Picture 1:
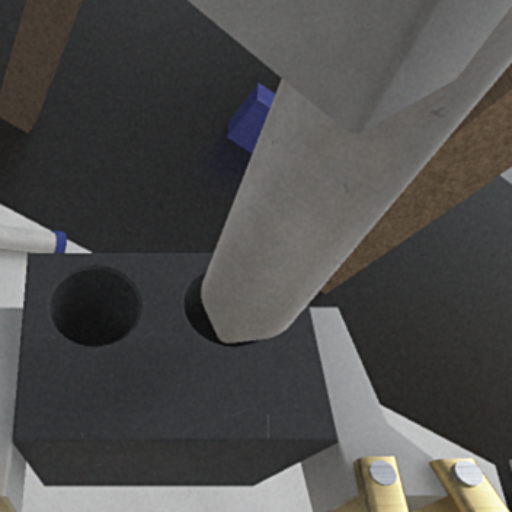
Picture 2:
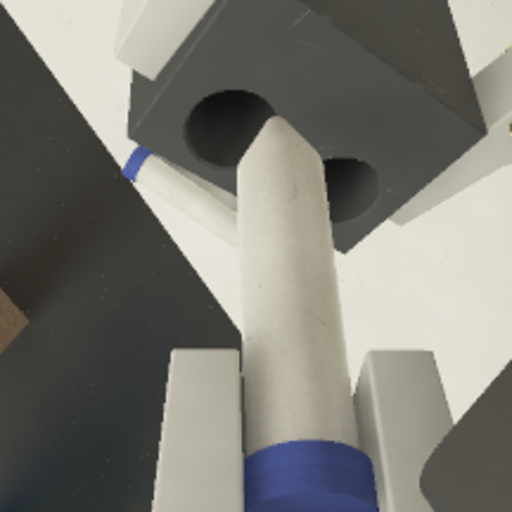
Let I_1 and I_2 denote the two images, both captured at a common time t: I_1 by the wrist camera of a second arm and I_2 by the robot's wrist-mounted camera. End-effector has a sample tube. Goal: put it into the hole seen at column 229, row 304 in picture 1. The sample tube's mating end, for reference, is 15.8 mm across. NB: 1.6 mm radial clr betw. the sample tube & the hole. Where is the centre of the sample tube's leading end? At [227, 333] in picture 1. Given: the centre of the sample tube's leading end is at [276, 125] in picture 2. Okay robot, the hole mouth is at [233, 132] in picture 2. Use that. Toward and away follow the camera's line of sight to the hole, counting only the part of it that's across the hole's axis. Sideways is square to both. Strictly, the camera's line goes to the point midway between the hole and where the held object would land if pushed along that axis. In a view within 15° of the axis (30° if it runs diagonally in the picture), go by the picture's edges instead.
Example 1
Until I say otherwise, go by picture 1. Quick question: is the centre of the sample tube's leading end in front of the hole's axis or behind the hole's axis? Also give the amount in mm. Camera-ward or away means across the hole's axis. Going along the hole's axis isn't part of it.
10 mm in front
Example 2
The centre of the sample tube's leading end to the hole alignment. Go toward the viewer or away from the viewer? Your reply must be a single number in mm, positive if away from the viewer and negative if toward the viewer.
+10
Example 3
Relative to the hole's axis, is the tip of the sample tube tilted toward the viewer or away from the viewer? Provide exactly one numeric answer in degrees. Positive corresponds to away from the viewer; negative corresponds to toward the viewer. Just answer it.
0
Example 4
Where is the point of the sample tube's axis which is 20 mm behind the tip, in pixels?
[260, 276]
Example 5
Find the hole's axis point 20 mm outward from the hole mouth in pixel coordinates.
[257, 246]
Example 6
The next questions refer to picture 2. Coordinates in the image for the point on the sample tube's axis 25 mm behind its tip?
[283, 214]
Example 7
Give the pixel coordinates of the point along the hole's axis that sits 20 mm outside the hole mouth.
[234, 200]
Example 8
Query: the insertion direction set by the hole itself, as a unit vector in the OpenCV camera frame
[0.00, -0.84, 0.54]
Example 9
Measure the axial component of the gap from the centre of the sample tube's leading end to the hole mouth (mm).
6
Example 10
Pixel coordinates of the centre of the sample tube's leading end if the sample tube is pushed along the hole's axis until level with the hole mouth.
[274, 105]
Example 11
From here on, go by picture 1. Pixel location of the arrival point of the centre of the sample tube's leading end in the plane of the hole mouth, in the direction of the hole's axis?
[219, 347]
